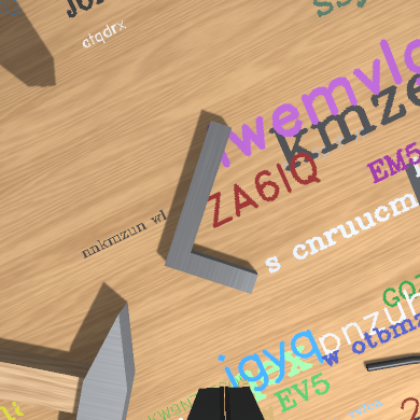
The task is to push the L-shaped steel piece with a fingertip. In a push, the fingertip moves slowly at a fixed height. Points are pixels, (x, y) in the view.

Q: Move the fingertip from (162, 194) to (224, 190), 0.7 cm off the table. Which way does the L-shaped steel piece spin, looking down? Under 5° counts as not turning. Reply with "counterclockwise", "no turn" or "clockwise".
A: clockwise

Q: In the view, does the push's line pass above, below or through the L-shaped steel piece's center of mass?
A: Above it

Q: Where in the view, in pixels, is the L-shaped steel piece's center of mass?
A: (205, 222)

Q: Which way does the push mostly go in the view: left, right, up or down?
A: right
